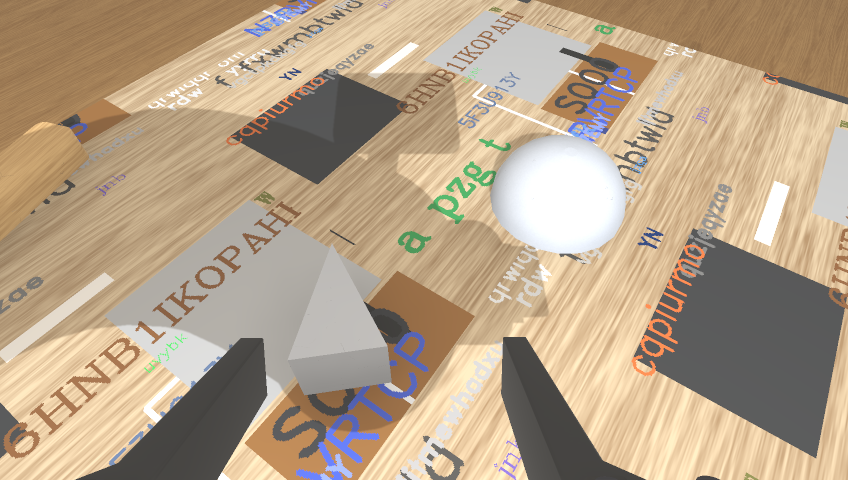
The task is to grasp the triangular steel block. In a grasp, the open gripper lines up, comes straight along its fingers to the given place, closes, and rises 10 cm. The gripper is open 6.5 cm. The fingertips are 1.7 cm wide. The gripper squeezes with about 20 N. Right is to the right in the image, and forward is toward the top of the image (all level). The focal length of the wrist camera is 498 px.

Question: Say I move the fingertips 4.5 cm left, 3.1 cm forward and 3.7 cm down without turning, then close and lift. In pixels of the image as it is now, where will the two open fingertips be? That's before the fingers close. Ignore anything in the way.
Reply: (186, 330) and (361, 329)

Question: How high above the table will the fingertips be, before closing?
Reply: 1.2 cm

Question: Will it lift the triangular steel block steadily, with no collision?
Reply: No.
